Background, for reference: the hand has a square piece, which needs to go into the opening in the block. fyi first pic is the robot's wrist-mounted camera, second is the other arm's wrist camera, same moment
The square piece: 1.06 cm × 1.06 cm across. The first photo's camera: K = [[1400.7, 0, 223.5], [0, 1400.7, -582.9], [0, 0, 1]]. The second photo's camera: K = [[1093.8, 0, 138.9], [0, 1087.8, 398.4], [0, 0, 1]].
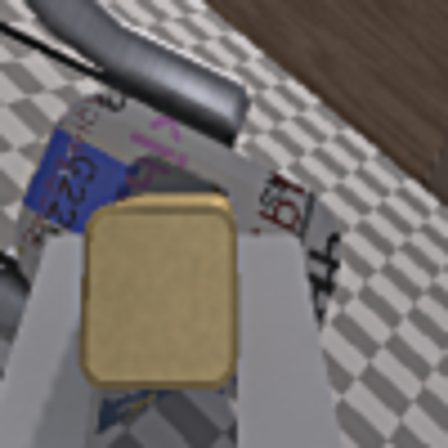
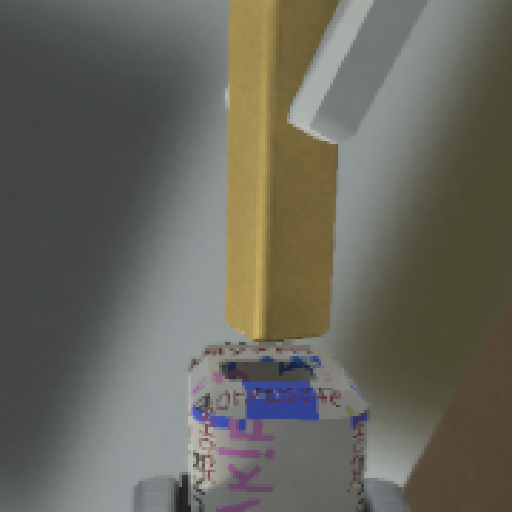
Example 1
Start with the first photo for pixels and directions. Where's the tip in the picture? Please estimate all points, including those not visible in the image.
[182, 252]

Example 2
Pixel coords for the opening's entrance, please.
[164, 227]

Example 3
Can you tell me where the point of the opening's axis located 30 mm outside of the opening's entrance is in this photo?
[187, 263]

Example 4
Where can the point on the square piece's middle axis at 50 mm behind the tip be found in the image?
[163, 287]

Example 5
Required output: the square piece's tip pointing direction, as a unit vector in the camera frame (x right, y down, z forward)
[0.00, 0.48, 0.88]

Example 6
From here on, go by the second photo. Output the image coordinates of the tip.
[276, 329]

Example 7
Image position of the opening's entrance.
[268, 369]

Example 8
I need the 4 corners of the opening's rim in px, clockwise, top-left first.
[220, 359], [308, 359], [320, 380], [224, 380]

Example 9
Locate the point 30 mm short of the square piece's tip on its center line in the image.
[284, 83]

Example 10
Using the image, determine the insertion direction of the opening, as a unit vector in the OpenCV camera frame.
[0.00, 0.97, 0.26]

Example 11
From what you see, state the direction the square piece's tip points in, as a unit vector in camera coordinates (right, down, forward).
[0.01, 0.93, 0.37]

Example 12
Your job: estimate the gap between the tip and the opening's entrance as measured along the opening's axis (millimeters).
5 mm

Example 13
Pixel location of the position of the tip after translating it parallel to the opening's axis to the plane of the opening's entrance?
[274, 365]

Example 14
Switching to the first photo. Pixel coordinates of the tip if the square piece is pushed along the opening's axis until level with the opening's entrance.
[178, 247]

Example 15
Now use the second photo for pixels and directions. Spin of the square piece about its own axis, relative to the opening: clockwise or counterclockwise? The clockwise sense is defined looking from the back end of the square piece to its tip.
counterclockwise

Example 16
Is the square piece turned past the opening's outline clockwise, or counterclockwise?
counterclockwise

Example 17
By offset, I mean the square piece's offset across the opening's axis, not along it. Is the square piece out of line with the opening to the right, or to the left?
right

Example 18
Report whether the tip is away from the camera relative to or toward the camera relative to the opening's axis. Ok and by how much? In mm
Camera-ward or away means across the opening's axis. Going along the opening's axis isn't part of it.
away, 2 mm

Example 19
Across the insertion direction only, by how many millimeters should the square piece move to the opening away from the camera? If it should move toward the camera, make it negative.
-2 mm

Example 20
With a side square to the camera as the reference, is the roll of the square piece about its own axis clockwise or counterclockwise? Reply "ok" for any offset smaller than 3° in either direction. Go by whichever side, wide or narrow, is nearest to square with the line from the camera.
counterclockwise

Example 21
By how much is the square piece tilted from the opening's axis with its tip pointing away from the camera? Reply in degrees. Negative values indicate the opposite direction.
7

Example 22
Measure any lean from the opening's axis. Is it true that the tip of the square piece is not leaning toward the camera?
Yes

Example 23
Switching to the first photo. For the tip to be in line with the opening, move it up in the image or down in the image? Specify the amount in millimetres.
up, 2 mm
